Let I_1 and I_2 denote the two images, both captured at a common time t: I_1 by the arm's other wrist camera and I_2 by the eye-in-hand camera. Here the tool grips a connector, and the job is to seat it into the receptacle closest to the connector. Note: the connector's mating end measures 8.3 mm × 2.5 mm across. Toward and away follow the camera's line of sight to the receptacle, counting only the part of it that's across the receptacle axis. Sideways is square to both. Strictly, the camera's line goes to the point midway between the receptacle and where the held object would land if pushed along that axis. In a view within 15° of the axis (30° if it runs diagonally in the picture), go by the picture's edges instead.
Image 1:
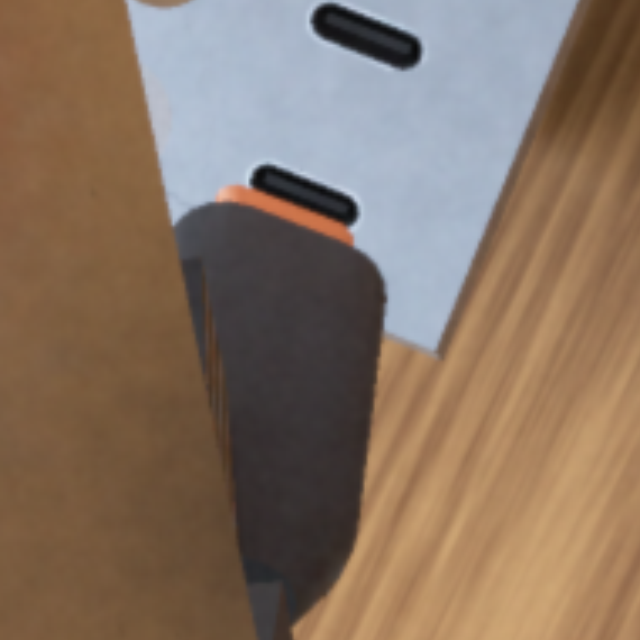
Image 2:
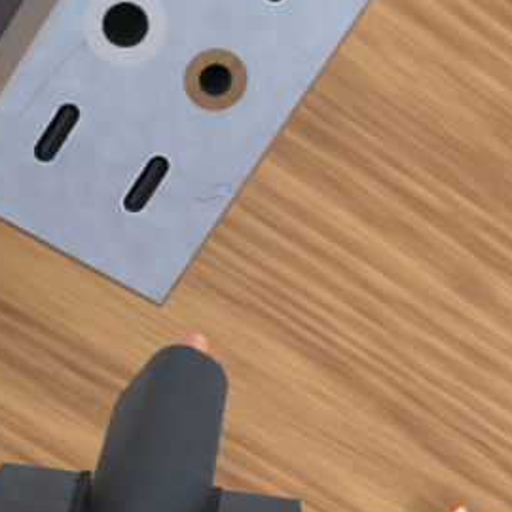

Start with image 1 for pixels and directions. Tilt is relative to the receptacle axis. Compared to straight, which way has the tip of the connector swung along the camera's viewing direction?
Toward the camera
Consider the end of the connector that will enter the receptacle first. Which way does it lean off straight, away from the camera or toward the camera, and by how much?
Toward the camera, 8°
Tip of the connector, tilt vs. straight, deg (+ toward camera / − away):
8°
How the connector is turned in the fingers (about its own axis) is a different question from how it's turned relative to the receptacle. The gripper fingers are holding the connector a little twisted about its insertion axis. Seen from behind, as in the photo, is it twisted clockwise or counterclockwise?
Clockwise
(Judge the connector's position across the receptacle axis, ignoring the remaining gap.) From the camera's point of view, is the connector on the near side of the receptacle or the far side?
The near side.
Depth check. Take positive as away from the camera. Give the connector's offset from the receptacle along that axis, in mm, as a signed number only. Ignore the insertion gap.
-1
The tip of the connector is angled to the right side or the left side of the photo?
It is angled to the left side.
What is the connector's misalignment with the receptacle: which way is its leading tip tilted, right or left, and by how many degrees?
Left, 9 degrees
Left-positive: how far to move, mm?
2 mm
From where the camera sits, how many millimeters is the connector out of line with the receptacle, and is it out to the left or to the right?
2 mm, to the right
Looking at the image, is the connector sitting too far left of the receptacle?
No
